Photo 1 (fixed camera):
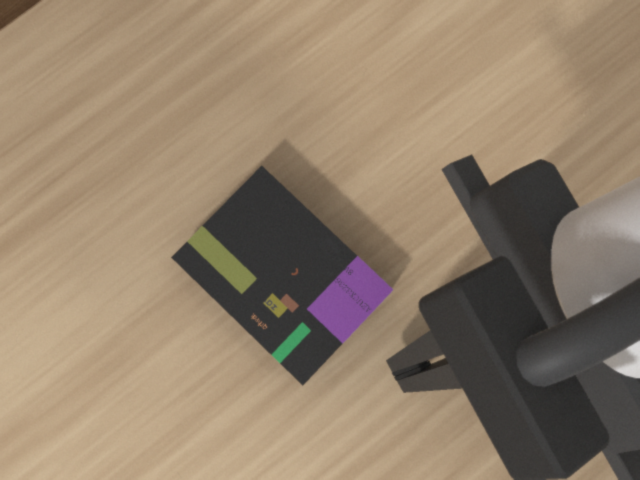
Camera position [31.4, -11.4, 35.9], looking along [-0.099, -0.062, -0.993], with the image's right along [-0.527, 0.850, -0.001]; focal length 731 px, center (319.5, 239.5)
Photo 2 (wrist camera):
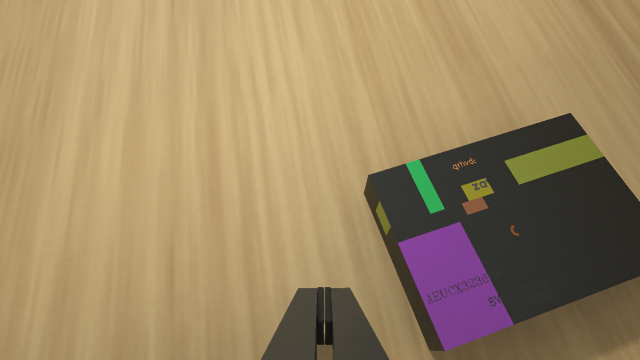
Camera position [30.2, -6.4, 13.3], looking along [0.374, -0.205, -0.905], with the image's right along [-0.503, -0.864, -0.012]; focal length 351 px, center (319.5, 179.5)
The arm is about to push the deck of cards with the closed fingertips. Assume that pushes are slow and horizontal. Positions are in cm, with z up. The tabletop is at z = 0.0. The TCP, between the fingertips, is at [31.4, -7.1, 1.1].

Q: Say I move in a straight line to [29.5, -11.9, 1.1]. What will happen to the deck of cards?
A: It slides, and turns counterclockwise by about 15° (seen from above).

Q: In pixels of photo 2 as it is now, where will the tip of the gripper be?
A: [472, 273]

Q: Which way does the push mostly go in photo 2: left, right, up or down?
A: right
